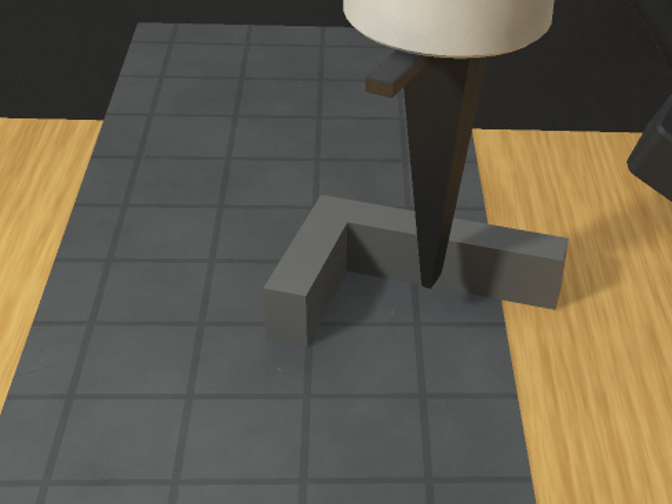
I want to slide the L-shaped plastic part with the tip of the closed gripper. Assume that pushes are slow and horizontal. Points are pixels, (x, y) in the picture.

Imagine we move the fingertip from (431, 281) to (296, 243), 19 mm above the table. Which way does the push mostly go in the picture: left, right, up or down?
left

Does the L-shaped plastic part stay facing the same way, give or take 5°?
No.
